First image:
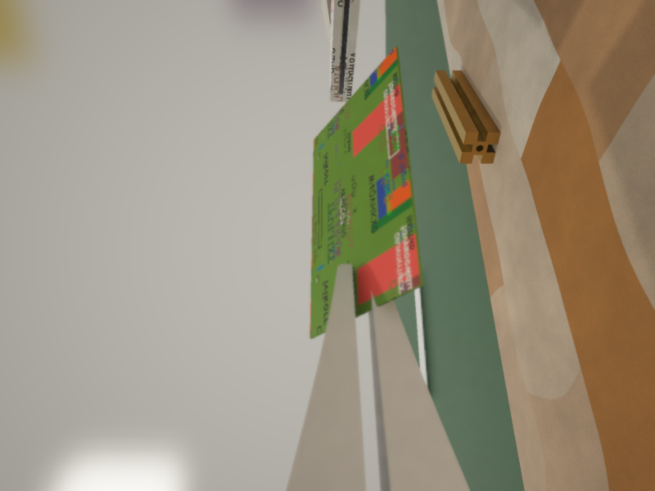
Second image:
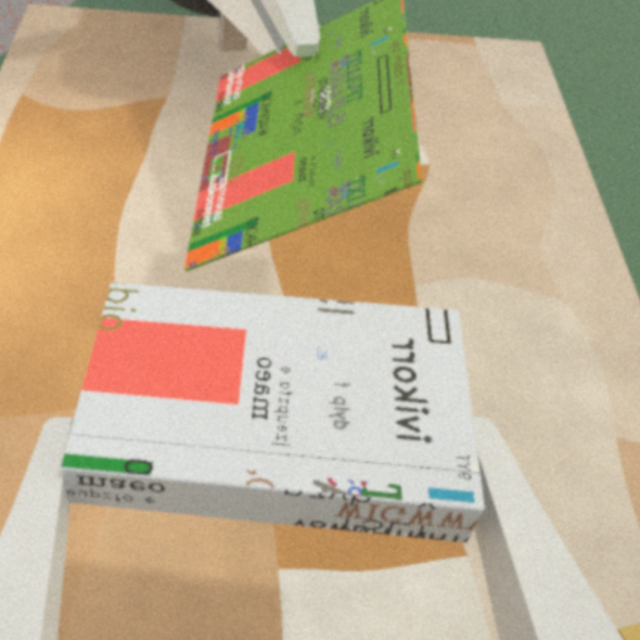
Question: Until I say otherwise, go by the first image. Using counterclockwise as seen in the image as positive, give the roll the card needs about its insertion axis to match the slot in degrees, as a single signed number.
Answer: 30

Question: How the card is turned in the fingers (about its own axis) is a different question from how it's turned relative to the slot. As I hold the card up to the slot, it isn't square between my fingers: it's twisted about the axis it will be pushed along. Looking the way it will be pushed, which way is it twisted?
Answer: Clockwise

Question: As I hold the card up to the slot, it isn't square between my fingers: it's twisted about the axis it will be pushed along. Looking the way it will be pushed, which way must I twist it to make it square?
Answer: Counterclockwise

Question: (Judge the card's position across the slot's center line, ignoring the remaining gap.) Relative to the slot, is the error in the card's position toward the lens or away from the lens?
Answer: Away from the lens

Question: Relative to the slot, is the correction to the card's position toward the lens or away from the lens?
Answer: Toward the lens

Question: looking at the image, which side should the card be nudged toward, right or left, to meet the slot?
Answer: left

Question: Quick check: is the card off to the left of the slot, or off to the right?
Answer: It's off to the right.

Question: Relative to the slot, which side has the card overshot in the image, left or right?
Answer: Right
